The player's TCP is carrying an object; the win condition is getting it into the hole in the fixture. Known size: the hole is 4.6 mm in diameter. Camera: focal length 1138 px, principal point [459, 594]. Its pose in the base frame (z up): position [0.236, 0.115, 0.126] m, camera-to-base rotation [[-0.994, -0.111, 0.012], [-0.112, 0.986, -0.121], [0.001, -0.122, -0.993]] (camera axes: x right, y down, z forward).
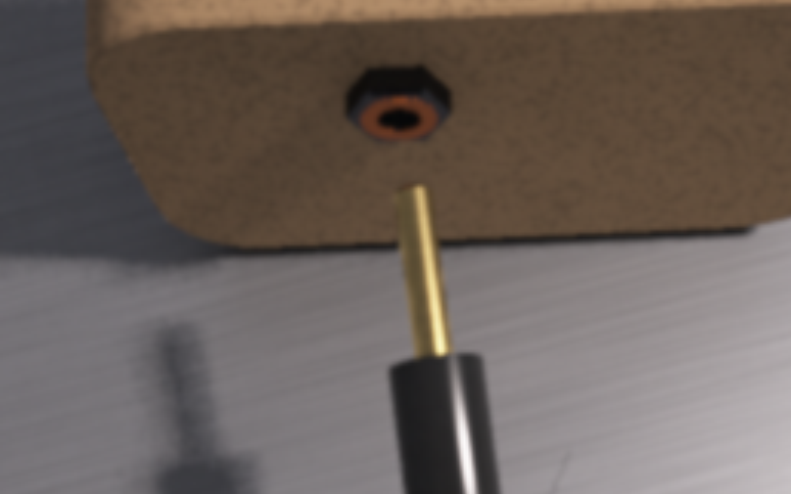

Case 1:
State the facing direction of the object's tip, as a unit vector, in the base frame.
[0.24, -0.96, 0.11]

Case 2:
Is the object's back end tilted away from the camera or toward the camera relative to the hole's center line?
Away

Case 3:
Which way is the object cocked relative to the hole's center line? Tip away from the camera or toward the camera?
Toward

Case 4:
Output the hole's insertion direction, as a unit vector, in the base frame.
[0.16, -0.99, 0.00]

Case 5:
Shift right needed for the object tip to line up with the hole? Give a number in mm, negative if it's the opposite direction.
-1.0

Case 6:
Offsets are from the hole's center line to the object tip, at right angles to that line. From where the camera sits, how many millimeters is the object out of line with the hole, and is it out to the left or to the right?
1.0 mm, to the right

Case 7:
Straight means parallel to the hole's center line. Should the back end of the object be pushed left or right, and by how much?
Left, 5°

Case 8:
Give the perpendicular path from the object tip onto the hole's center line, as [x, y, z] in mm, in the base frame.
[1.0, 0.2, -0.3]

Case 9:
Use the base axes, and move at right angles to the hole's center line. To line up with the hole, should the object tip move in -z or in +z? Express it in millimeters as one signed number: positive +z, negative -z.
-0.3
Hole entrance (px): [399, 119]
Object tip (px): [412, 189]
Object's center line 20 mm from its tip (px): [438, 384]
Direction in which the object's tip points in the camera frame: [-0.13, -0.99, 0.01]
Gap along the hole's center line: 7.6 mm
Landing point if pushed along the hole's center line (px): [409, 118]
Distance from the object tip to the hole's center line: 1.0 mm
